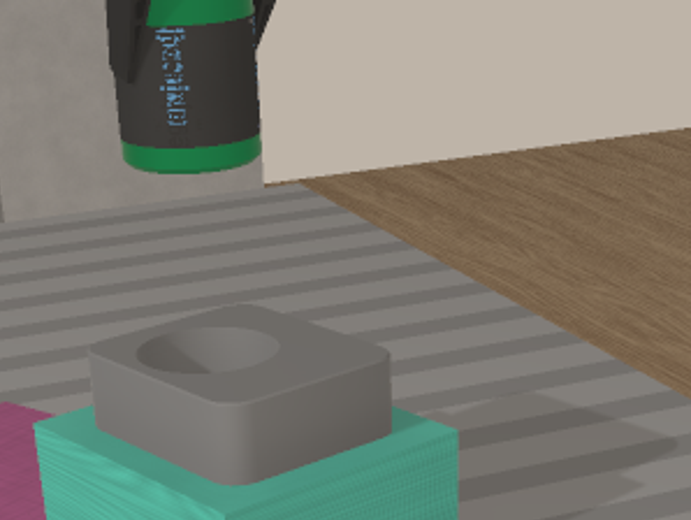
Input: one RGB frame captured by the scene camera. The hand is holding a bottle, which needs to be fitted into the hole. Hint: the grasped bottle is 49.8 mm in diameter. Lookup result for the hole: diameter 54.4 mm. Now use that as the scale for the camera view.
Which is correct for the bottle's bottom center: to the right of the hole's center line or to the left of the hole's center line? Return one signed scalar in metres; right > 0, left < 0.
0.0002
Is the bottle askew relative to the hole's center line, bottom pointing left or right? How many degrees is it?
0°
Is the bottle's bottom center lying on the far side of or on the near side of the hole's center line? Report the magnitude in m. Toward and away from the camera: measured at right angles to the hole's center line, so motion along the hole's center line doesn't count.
Hard to tell from this view: somewhere between 0.0040 m to the near side and 0.0080 m to the far side. I'd look again from closer, or from another side.
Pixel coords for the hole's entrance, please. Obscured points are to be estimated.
[207, 349]
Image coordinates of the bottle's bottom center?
[192, 159]
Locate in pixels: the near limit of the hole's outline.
[209, 373]
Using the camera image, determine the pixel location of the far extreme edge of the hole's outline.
[205, 327]
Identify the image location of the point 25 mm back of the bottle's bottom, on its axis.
[187, 86]
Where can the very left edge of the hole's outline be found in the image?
[135, 354]
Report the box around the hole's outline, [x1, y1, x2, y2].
[135, 327, 279, 373]
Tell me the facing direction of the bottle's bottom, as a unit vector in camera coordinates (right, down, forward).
[0.03, 0.86, 0.50]
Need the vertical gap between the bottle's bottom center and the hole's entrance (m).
0.0697
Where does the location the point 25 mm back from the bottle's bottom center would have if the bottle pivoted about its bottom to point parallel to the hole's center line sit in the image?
[187, 86]
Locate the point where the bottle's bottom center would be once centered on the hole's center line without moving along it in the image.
[192, 160]
